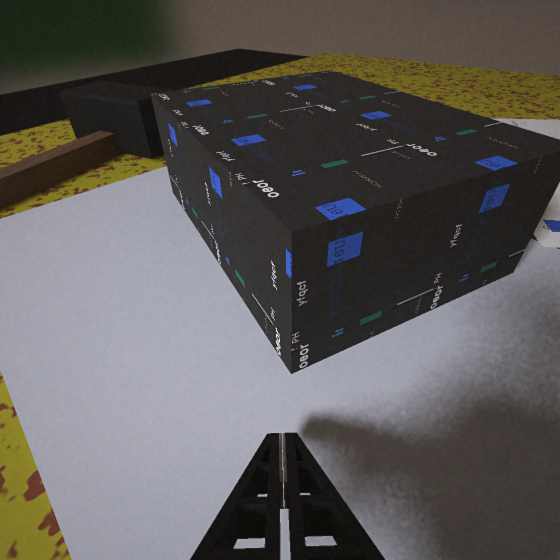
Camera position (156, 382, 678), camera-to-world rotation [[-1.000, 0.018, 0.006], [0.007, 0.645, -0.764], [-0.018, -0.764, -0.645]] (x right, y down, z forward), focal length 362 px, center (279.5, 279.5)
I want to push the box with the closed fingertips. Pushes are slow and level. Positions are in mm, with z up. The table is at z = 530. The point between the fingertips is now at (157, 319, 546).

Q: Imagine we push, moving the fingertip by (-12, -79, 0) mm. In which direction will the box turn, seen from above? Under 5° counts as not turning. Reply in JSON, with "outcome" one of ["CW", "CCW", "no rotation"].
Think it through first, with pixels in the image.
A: The push goes from (282, 443) to (303, 296).
In the image, it goes mostly up.
The center of mass is at (316, 175). Projected to the push's height, it's at (315, 207).
The push's line passes through the center of mass.
Pushing up, through the center of mass, slides it with almost no turn.
Answer: {"outcome": "no rotation"}
